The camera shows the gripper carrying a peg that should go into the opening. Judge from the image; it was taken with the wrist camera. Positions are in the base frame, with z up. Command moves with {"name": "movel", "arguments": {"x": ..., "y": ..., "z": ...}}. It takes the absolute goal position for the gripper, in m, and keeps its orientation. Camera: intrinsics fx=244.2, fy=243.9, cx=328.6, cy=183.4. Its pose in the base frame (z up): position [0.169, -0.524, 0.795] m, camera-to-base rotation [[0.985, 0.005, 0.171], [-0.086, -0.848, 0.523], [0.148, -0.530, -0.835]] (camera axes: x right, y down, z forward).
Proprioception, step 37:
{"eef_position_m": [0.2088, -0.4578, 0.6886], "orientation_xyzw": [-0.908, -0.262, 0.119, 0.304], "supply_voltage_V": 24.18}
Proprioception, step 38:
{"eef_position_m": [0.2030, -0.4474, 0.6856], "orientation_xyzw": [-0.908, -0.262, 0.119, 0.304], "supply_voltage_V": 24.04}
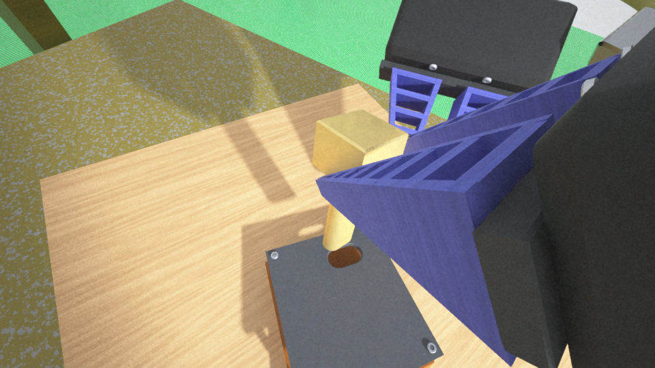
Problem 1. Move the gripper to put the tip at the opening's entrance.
{"name": "movel", "arguments": {"x": 0.2106, "y": -0.4545, "z": 0.6716}}
